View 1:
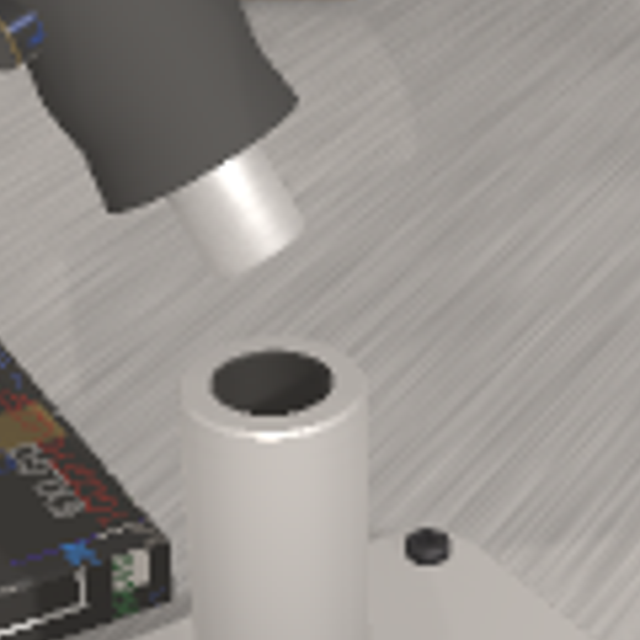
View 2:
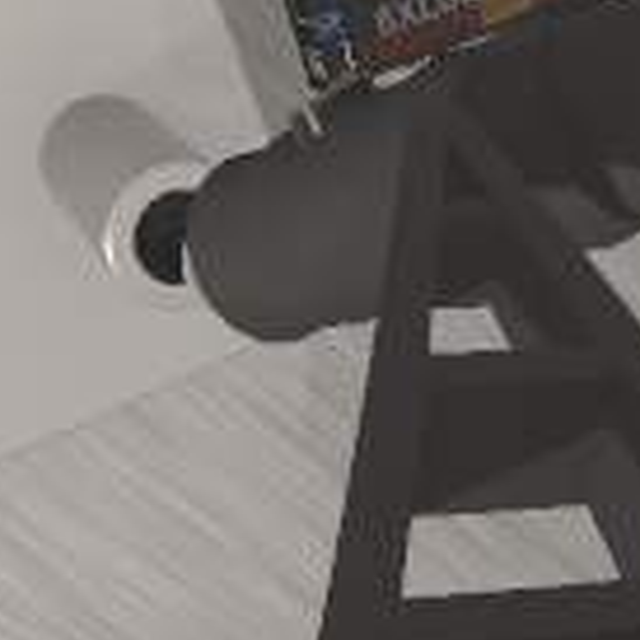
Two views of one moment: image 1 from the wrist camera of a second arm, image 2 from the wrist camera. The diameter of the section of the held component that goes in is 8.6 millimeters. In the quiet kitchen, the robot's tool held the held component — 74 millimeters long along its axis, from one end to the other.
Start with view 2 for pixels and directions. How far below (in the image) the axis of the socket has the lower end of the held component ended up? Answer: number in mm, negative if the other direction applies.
-0.5
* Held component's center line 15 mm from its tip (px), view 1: (165, 91)
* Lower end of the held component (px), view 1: (259, 250)
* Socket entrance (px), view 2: (182, 237)

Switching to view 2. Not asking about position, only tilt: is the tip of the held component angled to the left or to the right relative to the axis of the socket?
Left

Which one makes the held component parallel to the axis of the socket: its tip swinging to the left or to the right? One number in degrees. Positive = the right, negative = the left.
16
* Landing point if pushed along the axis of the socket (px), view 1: (265, 381)
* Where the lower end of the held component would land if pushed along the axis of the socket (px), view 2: (184, 232)
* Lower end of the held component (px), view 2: (218, 265)

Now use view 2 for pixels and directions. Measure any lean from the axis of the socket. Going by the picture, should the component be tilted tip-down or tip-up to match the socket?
tip-up

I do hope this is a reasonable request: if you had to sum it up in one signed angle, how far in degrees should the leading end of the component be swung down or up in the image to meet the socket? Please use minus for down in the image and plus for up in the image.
+25°
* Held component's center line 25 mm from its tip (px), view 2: (378, 205)
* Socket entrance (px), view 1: (271, 382)
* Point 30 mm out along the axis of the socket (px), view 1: (259, 49)
